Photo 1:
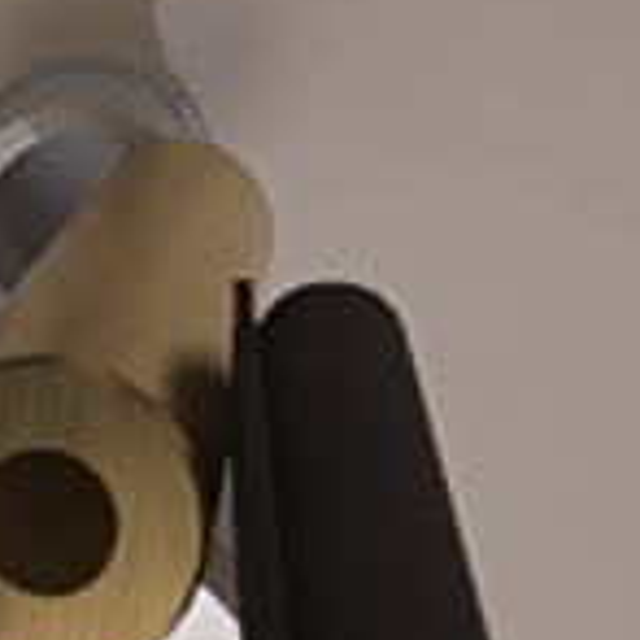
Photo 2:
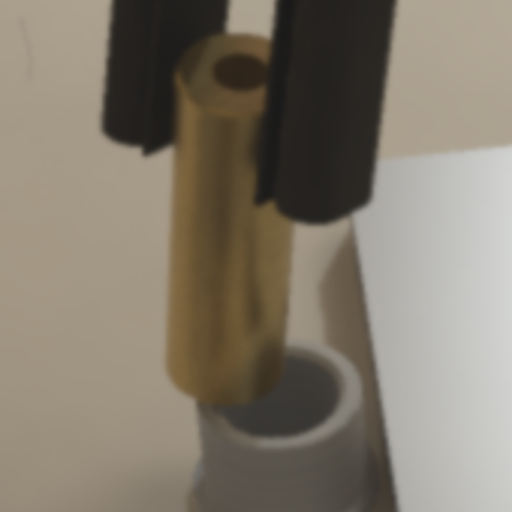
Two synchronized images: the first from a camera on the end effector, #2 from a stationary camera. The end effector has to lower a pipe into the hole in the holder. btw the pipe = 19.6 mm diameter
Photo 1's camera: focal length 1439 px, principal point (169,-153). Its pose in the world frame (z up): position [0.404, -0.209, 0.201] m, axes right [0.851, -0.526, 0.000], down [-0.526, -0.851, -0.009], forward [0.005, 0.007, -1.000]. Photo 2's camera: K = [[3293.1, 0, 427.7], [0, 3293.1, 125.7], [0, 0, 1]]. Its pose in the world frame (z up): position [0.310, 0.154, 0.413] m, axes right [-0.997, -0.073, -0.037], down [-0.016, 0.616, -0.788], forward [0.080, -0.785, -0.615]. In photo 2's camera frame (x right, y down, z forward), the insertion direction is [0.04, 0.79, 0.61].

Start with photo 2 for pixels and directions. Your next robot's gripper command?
Tilt the pipe's rear end 6° left and 4° away from the camera, pivoting on its tip. Shift the pipe 8.2 mm right and 6.8 mm towards the camera. Then push it straight in.
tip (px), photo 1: (178,232)
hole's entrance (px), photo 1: (74,232)
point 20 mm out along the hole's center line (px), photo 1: (60,291)
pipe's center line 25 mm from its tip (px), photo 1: (141,313)
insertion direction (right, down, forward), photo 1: [0.00, 0.01, 1.00]
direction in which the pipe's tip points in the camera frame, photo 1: [0.13, -0.01, 0.99]
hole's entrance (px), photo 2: (278,391)
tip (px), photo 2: (224,362)
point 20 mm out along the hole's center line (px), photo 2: (270,298)
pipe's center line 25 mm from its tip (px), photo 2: (230,251)
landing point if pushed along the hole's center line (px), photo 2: (225,368)
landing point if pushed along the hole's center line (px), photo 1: (178,228)
